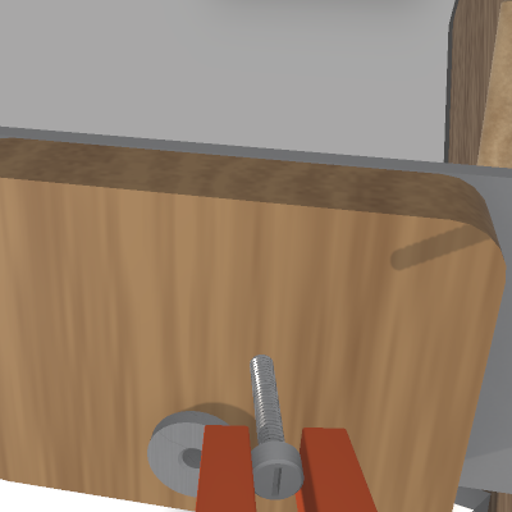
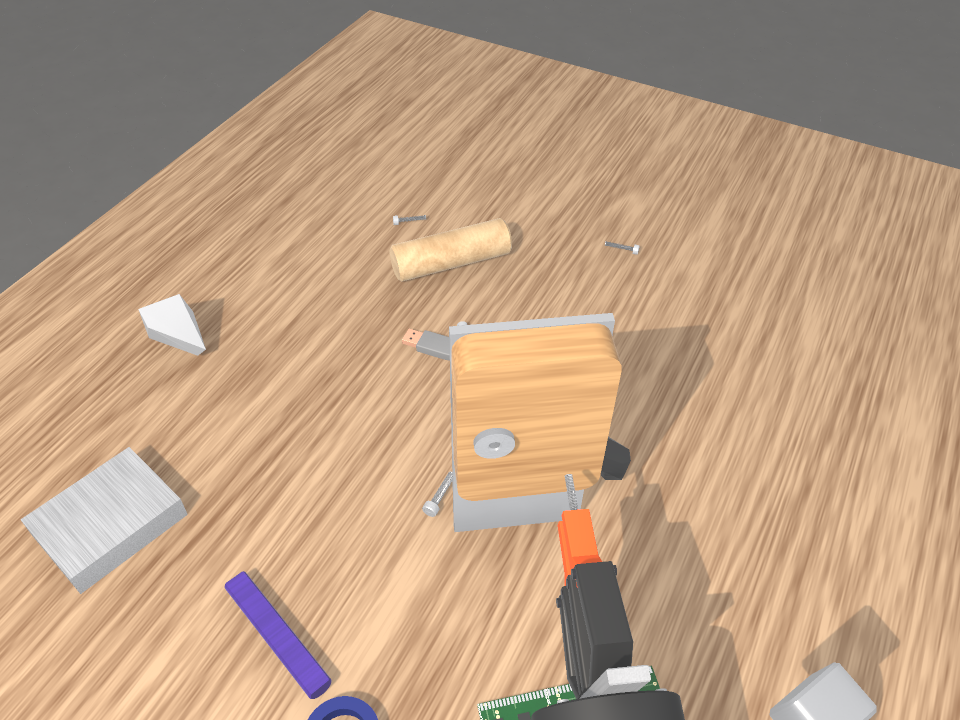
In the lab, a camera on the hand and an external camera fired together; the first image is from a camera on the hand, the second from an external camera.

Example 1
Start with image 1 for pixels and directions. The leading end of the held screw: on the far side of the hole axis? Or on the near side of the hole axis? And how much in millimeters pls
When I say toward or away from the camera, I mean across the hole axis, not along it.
Near side, 36.6 mm
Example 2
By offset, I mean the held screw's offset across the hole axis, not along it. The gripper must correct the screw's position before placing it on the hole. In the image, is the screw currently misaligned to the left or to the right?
To the right
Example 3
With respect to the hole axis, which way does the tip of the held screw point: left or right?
Left
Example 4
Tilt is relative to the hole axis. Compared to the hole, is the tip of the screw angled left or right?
Left.
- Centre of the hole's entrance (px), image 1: (194, 461)
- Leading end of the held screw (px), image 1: (261, 363)
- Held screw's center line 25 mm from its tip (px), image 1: (275, 471)
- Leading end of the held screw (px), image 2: (568, 475)
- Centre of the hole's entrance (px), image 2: (494, 446)
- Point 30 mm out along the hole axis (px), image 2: (503, 499)
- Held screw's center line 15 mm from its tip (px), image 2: (573, 504)
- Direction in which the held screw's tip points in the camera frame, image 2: [-0.11, -0.86, 0.50]
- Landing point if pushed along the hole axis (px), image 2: (563, 455)
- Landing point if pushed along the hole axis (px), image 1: (269, 325)
